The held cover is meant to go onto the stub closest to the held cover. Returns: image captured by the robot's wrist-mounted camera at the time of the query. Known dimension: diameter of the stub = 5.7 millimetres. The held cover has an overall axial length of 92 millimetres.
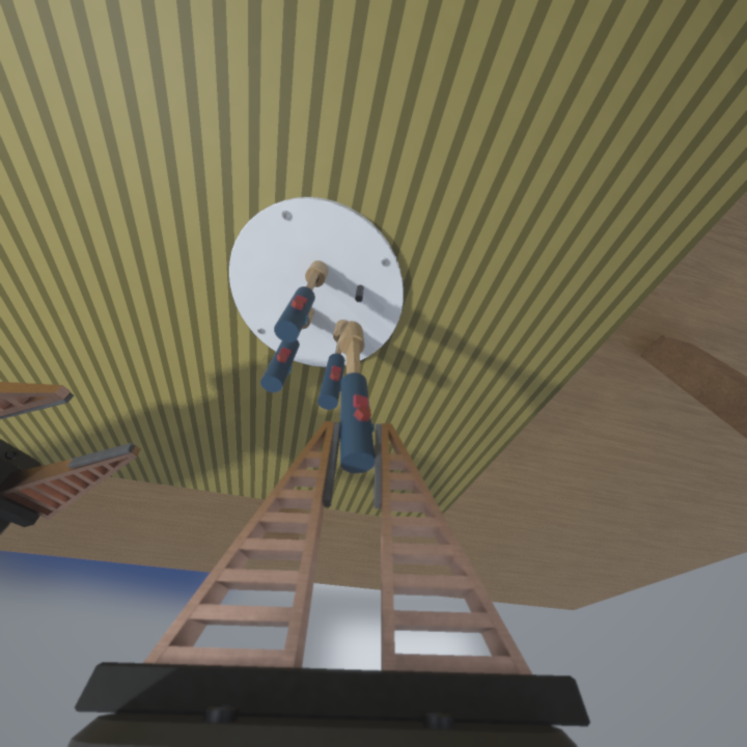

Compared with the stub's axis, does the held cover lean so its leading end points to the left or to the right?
left
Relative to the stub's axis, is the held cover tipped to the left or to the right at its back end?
right
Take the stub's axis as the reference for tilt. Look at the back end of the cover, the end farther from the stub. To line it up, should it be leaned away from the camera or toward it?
Away
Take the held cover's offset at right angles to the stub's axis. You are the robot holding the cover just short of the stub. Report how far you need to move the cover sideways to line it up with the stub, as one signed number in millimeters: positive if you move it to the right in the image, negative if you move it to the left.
+2 mm
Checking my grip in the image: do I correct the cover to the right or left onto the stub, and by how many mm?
Right, 2 mm
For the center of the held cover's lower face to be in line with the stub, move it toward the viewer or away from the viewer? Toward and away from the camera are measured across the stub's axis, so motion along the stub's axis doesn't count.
toward
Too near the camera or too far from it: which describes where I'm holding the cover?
Too far from it.
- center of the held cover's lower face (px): [351, 331]
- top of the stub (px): [358, 299]
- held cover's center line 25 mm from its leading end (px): [352, 354]
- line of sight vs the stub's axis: 24 degrees
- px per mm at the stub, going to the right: 1.4
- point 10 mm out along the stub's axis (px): [357, 305]
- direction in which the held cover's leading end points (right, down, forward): [-0.09, -0.61, 0.79]
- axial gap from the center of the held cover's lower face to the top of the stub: 41 mm
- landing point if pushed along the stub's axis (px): [356, 302]
